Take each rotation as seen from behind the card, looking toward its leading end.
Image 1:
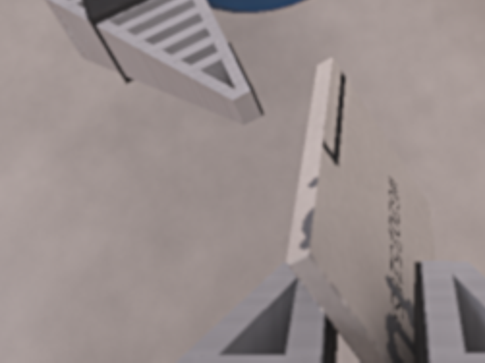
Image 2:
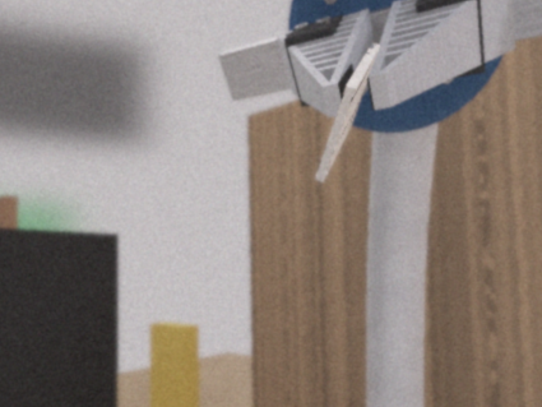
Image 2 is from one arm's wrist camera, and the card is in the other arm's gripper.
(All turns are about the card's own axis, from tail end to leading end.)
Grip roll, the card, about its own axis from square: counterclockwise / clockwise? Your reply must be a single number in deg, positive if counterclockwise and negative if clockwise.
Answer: +30
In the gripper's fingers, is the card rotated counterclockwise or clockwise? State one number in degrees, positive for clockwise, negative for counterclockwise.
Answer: -30
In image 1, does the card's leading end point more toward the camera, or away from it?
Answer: away
